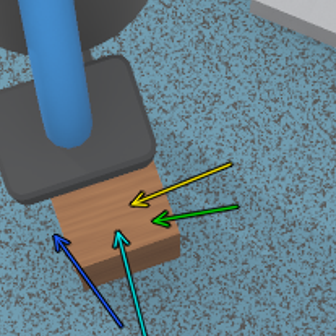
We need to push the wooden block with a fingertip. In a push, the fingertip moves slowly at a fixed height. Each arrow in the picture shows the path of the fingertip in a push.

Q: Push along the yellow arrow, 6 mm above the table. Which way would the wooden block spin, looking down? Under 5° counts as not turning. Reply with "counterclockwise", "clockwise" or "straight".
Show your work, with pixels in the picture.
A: The push goes from (230, 164) to (132, 204).
In the picture, it goes mostly left.
The center of mass is at (114, 217). Projected to the push's height, it's at (117, 227).
The push's line passes above the center of mass.
Pushing left, above the center of mass, turns it counterclockwise.
Answer: counterclockwise
